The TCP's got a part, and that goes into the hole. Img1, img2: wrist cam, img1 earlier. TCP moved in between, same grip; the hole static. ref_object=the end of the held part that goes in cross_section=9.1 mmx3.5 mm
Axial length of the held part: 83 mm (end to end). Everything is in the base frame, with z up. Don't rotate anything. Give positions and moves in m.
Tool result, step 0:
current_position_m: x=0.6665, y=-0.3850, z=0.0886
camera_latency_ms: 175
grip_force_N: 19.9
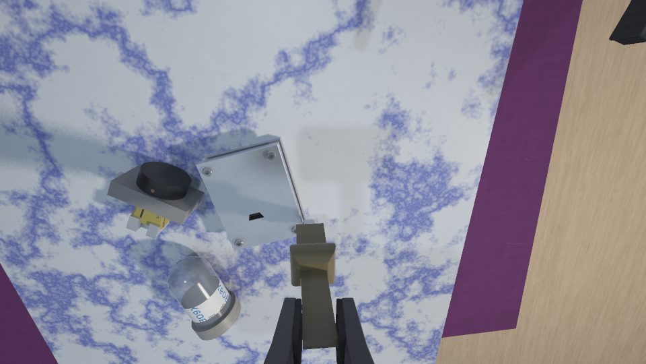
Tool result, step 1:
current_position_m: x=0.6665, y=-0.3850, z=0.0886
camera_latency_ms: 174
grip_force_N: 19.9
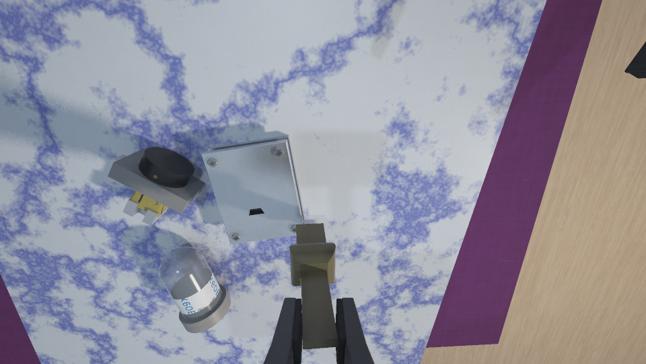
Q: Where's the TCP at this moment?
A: x=0.6665, y=-0.3850, z=0.0886
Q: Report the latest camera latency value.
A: 174 ms
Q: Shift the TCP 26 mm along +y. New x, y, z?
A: x=0.6665, y=-0.3590, z=0.0886
